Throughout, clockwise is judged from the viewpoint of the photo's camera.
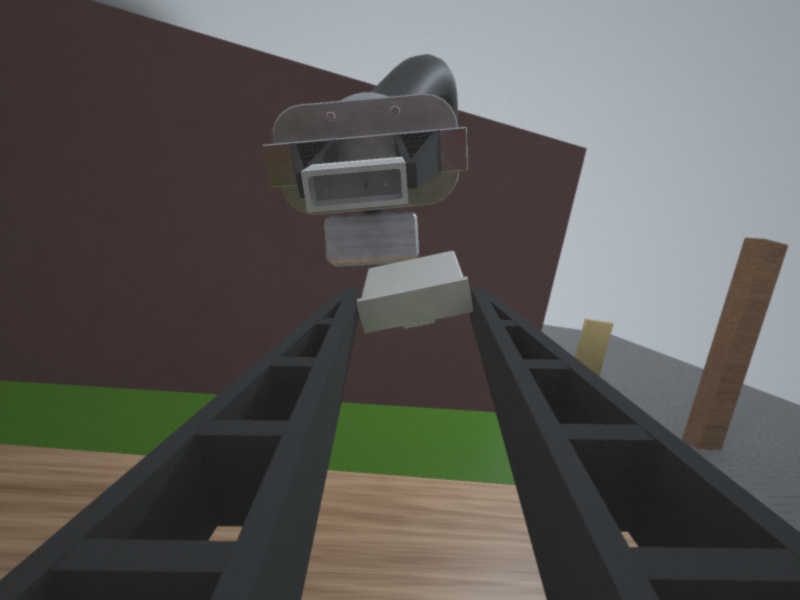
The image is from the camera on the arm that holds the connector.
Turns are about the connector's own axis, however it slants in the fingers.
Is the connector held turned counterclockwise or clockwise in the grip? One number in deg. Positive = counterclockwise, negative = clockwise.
12.9
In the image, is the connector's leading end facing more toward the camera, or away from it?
Away
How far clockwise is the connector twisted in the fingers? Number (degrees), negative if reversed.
-12.9
